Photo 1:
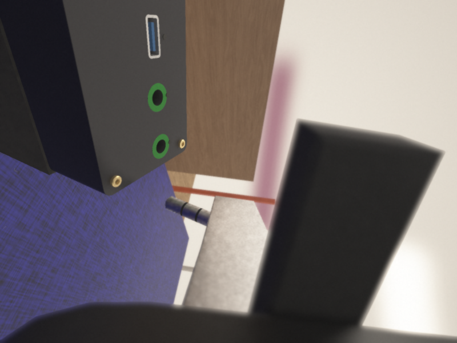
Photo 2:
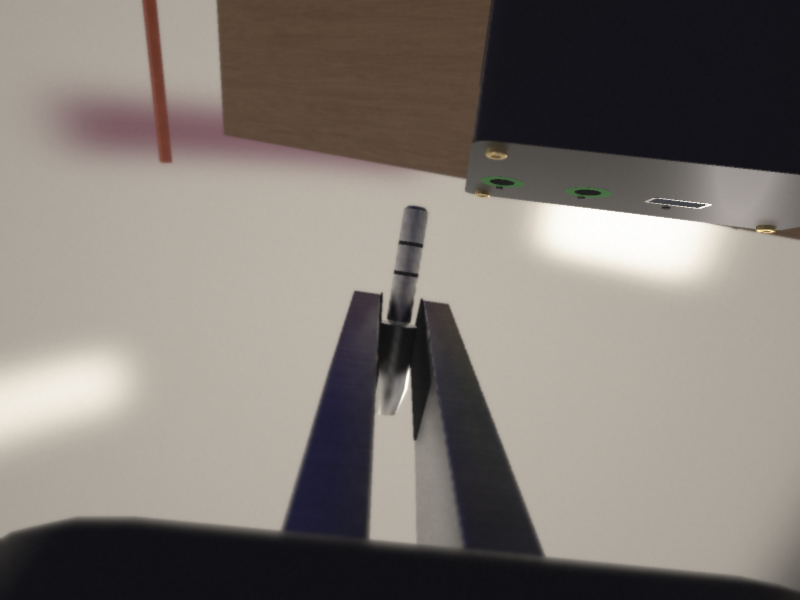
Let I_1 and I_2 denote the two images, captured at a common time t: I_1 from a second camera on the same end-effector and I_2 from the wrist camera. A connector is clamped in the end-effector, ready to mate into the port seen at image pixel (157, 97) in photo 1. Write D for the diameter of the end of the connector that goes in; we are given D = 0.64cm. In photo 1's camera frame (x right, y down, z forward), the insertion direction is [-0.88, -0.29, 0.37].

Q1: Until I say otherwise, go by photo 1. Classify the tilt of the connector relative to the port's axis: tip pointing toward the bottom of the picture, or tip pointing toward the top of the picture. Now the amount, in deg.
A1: 0.2° up
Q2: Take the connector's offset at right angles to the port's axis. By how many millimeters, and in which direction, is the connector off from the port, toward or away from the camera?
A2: 15.2 mm away from the camera
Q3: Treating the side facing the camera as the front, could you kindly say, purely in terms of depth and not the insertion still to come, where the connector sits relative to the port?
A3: Behind it
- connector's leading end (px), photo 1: [167, 202]
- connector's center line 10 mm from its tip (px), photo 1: [186, 209]
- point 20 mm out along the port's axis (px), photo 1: [198, 107]
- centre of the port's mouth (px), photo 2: [587, 192]
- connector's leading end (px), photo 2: [416, 207]
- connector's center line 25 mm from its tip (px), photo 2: [401, 304]
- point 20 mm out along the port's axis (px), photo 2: [575, 267]
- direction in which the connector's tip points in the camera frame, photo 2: [0.16, -0.98, -0.07]
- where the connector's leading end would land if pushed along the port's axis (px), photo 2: [423, 162]
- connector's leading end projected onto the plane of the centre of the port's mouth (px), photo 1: [149, 194]
